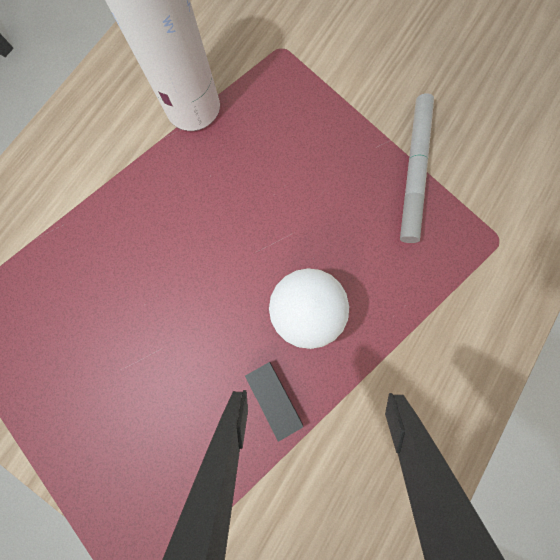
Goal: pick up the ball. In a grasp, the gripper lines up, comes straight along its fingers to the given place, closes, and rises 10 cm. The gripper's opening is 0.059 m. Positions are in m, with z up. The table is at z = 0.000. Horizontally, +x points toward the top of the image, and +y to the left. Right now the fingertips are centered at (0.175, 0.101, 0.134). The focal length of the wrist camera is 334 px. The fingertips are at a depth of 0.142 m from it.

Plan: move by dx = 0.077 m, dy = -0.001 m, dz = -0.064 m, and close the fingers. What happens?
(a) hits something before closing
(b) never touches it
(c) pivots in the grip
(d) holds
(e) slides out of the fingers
b

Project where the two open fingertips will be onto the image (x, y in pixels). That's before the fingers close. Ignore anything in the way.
(264, 265) and (353, 265)
